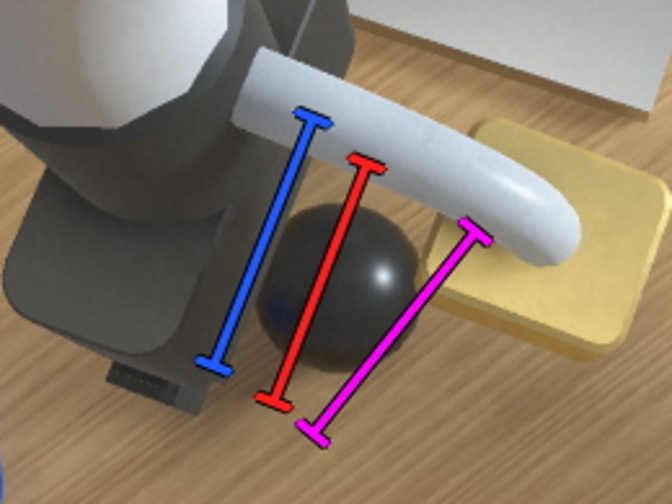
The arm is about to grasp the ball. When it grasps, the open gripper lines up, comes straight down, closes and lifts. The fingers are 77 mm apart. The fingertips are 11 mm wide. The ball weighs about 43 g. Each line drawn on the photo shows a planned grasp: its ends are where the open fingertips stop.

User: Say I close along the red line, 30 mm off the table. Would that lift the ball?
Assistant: Yes.
